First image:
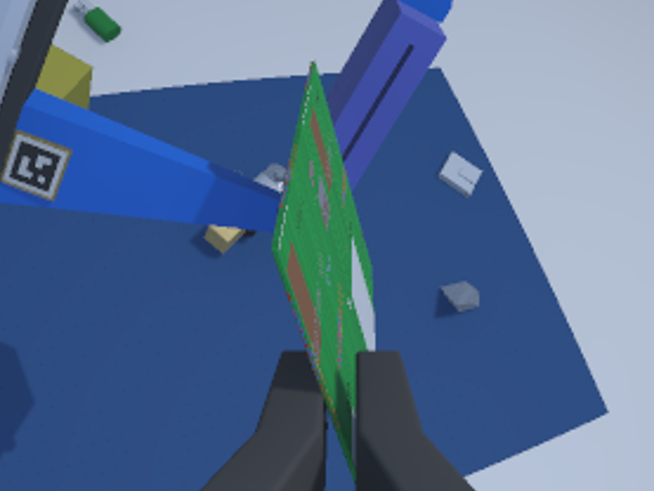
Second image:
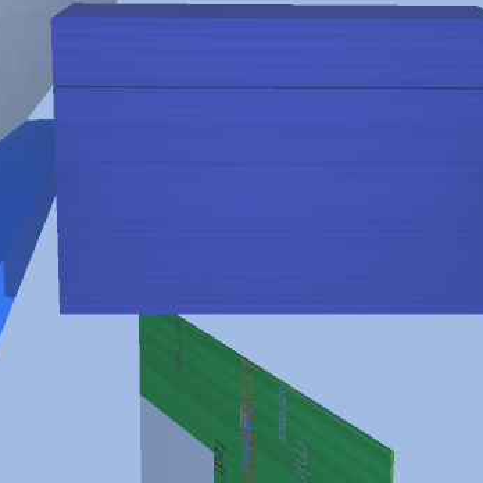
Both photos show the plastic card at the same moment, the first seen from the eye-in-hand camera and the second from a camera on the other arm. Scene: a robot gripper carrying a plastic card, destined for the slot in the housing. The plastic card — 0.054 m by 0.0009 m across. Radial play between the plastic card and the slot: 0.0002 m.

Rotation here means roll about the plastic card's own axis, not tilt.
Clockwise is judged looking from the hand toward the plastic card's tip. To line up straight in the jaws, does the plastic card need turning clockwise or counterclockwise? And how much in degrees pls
Clockwise, 14°
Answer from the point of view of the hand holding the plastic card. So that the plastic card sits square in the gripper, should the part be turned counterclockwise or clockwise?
Clockwise
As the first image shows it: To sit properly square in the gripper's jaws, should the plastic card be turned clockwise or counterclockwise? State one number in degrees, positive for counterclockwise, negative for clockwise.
-14
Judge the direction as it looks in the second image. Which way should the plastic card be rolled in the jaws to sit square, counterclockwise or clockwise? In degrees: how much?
Counterclockwise, 14°
